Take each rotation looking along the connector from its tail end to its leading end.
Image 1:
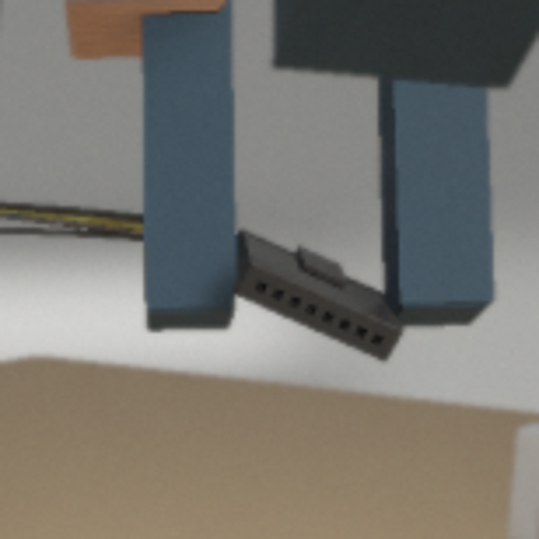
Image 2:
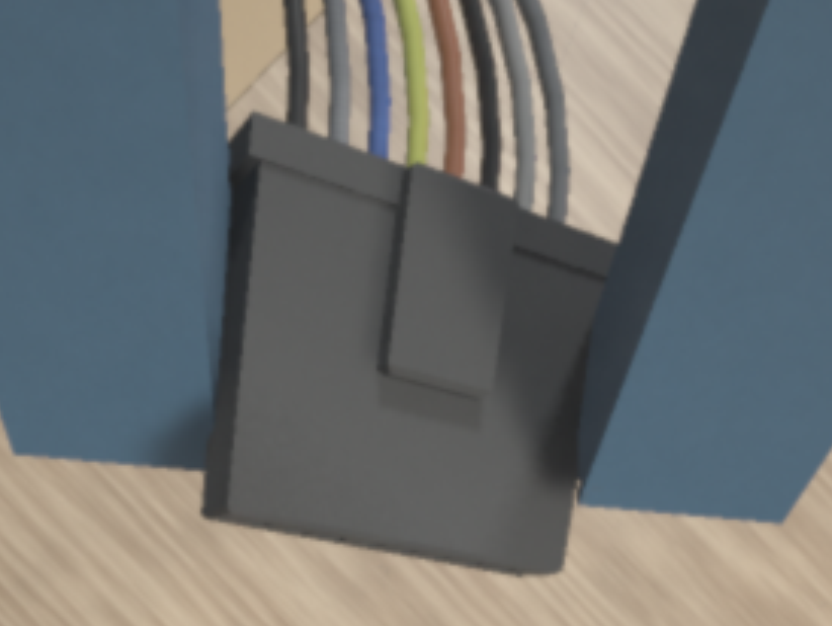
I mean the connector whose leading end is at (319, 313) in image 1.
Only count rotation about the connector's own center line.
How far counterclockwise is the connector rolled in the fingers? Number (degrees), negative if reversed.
25

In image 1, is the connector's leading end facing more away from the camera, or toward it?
Toward

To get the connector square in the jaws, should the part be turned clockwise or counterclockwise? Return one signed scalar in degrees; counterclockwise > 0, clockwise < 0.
-25
